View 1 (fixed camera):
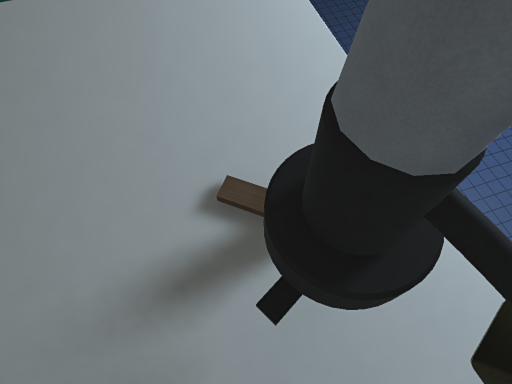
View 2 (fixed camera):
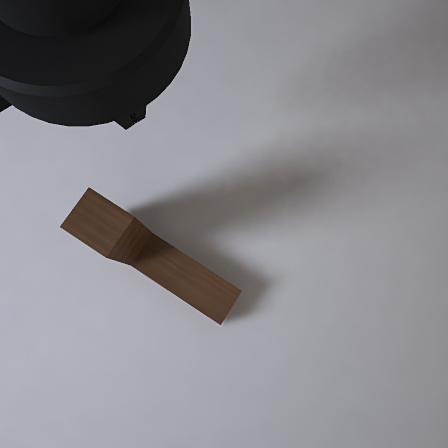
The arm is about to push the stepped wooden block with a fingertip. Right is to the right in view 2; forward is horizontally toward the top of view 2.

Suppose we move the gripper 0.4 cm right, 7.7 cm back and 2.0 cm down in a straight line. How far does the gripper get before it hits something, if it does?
About 4.6 cm
